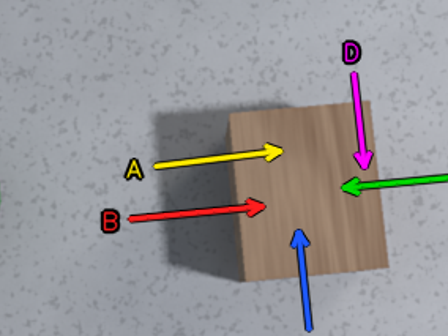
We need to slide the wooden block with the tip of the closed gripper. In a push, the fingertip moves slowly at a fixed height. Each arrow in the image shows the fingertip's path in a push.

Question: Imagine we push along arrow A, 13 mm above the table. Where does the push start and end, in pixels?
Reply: From (156, 166) to (279, 151)

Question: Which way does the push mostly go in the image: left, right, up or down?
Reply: right

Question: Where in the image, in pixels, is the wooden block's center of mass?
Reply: (300, 197)

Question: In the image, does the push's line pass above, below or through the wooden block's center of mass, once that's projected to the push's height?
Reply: Above it

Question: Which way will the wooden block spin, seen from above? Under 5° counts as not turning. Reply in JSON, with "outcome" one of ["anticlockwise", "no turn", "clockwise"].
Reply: {"outcome": "clockwise"}
